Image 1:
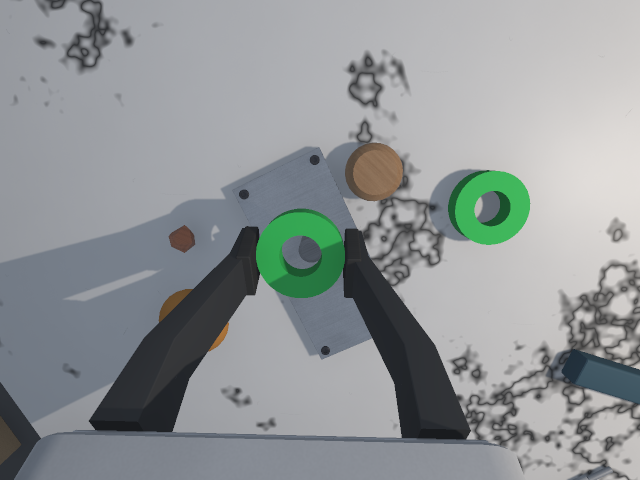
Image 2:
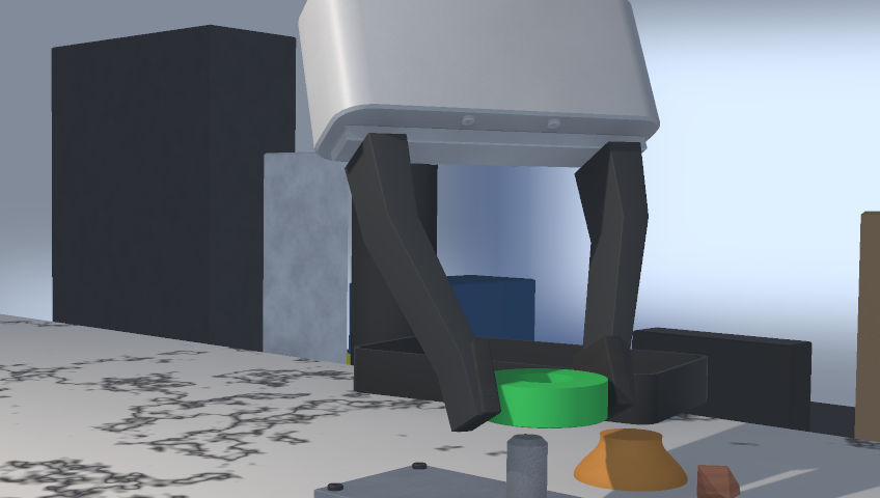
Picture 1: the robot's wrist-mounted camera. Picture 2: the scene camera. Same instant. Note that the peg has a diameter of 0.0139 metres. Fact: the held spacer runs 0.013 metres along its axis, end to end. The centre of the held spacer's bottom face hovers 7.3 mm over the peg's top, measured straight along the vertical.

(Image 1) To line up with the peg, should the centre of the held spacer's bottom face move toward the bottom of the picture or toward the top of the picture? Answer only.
Down
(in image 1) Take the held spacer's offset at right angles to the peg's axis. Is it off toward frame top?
Yes
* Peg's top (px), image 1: (311,251)
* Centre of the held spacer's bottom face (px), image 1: (302,249)
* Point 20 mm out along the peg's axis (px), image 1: (309,261)
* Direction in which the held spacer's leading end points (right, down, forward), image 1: [0.00, -0.22, 0.98]
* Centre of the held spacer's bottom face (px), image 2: (543,415)
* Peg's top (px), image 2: (527,436)
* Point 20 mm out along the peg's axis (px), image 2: (528,378)
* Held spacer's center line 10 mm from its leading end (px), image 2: (543,386)
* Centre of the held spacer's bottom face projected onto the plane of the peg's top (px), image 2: (542,437)
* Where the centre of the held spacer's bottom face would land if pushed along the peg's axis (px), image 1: (302,246)
